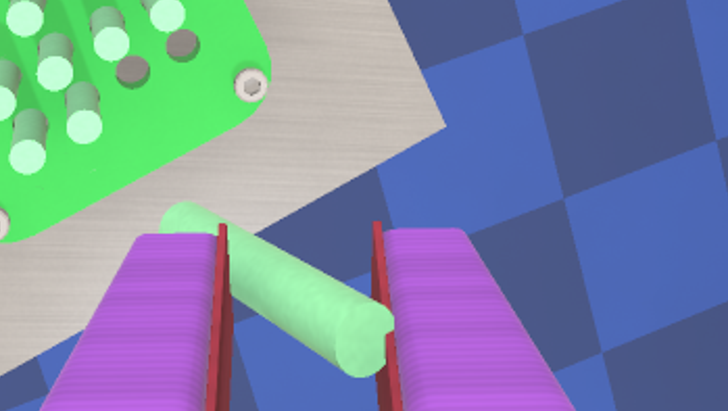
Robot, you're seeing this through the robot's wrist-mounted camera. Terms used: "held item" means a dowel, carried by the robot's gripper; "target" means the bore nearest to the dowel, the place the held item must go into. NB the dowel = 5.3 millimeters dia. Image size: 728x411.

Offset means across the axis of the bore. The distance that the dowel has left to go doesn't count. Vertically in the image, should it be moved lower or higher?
Lower
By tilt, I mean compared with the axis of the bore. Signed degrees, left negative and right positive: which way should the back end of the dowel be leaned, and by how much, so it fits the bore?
-18°
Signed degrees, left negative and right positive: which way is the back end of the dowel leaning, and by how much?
+18°
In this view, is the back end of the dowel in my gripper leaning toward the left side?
No
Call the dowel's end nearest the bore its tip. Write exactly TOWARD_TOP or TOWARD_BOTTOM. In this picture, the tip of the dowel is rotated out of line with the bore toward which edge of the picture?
TOWARD_BOTTOM
